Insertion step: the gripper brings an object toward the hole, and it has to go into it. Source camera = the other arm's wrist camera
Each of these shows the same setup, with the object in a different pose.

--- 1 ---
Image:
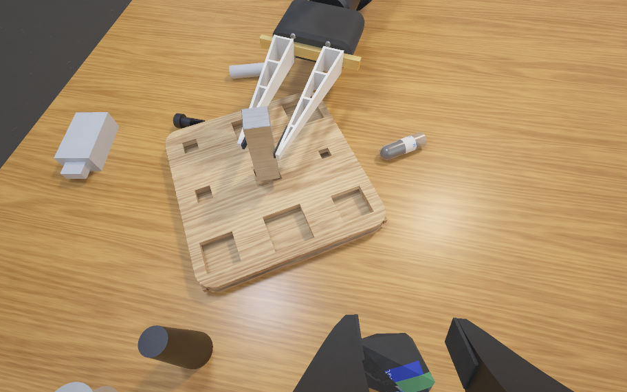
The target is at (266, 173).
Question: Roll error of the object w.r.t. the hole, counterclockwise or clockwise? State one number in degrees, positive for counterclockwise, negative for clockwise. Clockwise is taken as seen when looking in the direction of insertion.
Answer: -13
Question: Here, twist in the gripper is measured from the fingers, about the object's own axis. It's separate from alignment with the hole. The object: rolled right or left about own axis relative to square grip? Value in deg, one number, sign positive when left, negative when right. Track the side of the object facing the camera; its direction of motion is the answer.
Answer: -28
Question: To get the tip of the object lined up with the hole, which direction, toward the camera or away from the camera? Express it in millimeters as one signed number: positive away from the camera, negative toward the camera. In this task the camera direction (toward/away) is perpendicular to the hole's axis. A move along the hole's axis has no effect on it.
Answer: 5.1
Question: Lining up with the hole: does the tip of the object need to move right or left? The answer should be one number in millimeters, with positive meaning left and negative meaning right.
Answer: 1.9
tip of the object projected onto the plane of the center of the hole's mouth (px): (269, 177)
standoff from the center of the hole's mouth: 9.8 mm

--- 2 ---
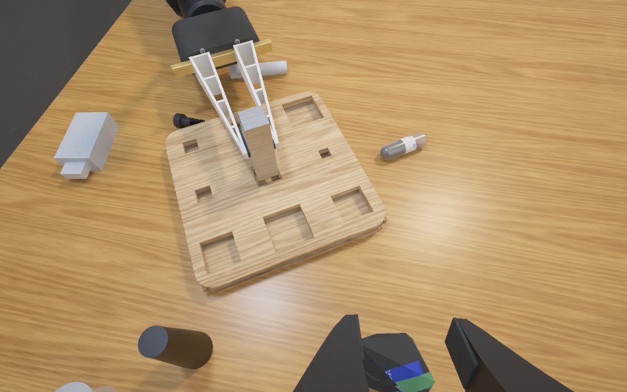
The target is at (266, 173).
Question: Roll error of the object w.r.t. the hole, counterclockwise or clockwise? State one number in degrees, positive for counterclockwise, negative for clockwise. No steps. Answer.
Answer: 0
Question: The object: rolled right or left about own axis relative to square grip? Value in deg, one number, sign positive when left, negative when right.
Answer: 0
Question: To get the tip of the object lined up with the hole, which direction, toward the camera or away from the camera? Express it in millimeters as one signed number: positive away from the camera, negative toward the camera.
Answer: 0.0
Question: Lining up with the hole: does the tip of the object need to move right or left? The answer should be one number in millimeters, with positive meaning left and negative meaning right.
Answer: 0.0
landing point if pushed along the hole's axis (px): (266, 173)
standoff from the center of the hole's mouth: 4.9 mm

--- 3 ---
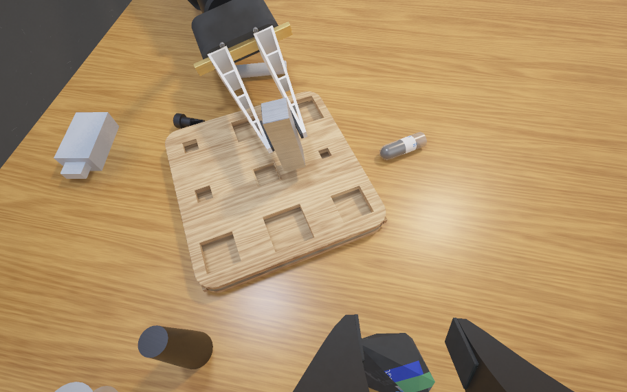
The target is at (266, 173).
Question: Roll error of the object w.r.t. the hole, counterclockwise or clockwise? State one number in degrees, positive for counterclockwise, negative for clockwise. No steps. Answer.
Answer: -14
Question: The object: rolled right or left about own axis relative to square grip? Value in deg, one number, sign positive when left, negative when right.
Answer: 14
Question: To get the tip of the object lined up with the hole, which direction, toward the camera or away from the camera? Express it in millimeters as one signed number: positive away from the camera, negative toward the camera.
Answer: -0.4
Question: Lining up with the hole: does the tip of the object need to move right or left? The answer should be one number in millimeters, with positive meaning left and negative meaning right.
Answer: 26.8
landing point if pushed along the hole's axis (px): (294, 168)
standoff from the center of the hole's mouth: 11.7 mm

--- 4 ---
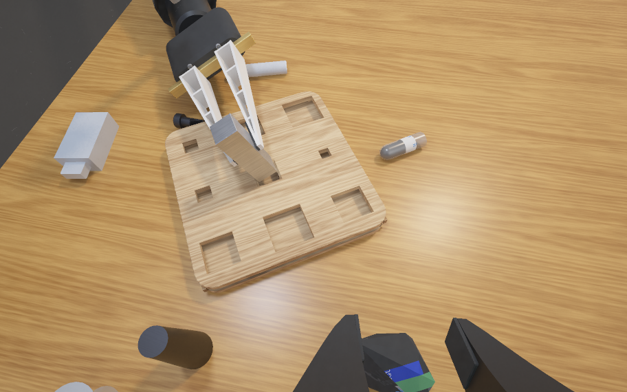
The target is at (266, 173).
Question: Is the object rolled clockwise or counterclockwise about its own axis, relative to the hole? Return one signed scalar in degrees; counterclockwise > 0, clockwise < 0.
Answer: 1
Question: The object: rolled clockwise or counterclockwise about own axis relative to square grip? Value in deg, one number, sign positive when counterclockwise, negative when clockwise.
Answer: 0
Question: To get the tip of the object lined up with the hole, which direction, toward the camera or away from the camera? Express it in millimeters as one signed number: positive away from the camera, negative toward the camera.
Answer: -1.8
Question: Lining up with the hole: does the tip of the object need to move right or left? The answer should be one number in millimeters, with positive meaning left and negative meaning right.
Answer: -0.2
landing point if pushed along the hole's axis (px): (265, 171)
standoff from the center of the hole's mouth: 3.9 mm

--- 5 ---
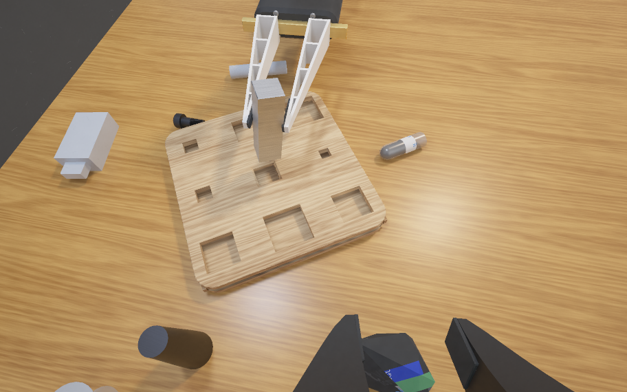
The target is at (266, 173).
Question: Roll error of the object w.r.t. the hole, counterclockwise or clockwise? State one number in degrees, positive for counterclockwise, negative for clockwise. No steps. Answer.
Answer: -3
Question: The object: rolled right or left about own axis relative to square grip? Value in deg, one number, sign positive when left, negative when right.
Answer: -28
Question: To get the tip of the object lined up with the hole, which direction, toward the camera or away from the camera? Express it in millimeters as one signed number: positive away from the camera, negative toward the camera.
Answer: -3.4
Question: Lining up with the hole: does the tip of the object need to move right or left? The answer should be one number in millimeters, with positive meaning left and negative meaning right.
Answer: 5.0
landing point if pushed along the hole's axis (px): (270, 168)
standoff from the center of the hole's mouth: 24.6 mm

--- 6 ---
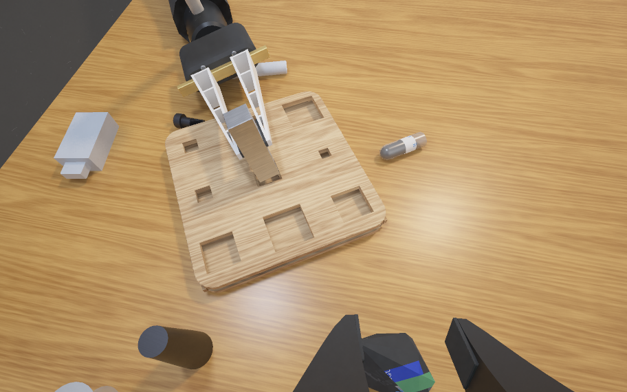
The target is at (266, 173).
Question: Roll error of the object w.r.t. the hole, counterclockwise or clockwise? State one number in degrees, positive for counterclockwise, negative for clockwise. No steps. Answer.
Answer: 0
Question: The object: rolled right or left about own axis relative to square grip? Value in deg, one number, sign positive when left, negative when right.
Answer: 0
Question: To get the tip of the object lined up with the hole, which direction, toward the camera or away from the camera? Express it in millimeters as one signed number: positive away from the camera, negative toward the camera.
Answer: 1.9
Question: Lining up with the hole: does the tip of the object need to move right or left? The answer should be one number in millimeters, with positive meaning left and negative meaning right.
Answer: 1.2
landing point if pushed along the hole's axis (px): (267, 174)
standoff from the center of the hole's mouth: 5.7 mm

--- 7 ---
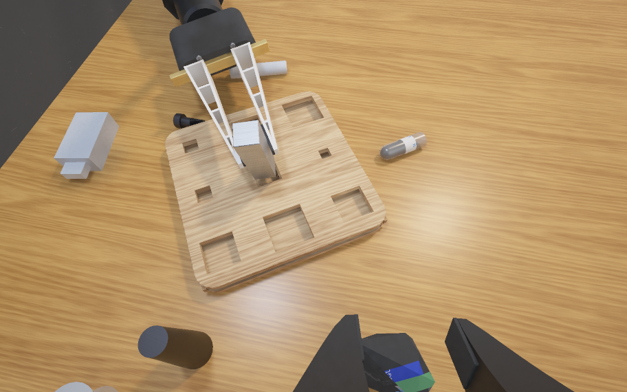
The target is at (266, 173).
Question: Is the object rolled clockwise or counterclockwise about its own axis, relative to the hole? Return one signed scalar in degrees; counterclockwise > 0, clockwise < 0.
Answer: -16
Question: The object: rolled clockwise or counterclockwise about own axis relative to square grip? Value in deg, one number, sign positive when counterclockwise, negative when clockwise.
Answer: -17
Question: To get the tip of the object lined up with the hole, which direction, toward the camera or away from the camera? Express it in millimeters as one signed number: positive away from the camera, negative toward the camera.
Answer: -2.2
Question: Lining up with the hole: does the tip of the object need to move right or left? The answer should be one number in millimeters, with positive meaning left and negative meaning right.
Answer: -0.2
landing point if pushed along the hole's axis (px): (265, 171)
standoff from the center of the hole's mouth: 4.0 mm
